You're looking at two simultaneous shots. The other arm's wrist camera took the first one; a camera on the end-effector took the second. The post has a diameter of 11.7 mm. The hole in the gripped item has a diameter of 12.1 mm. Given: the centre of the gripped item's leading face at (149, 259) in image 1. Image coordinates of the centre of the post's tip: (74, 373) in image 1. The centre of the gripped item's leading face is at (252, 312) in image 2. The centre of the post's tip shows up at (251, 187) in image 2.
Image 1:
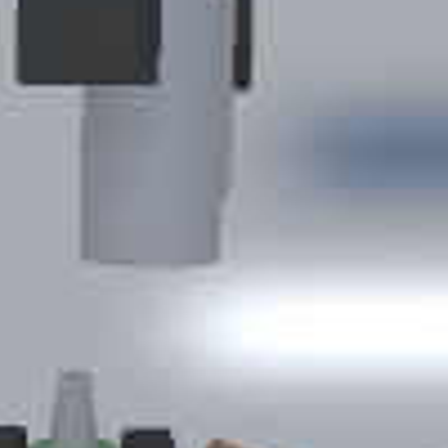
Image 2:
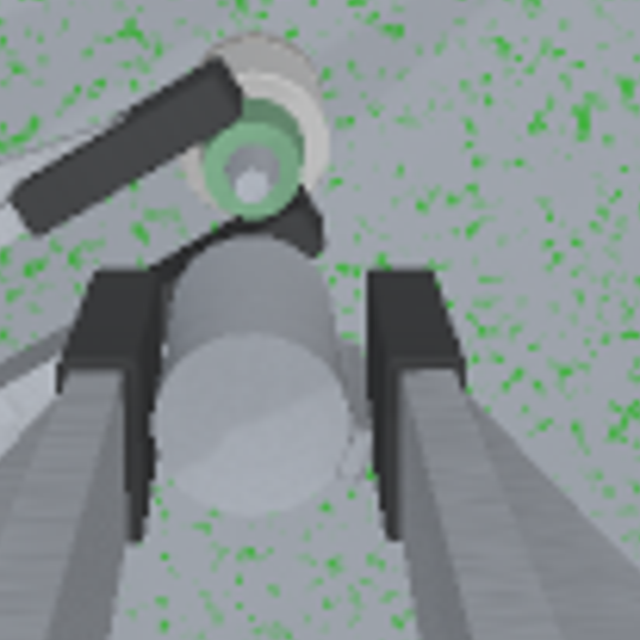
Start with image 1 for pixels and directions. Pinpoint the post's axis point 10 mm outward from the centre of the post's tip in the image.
(75, 286)

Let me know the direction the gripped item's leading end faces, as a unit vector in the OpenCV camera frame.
[-0.02, 1.00, 0.05]

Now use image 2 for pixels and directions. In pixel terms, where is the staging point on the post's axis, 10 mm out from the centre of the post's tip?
(251, 208)

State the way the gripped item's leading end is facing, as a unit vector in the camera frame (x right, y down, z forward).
[-0.04, -0.05, 1.00]

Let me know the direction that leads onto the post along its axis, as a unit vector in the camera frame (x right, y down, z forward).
[-0.04, -0.05, 1.00]

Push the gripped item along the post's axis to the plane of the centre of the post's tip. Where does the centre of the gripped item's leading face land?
(253, 275)

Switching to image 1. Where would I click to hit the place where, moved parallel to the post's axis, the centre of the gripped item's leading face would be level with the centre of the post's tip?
(147, 382)

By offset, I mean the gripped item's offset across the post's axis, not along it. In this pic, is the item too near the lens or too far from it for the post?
Too near

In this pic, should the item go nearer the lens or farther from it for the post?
Farther

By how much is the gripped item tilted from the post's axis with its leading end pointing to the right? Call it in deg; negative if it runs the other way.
0

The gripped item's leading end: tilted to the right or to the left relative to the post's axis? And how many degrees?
0 deg

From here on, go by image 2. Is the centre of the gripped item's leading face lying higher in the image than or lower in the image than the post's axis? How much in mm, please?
9.4 mm lower

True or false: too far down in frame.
True
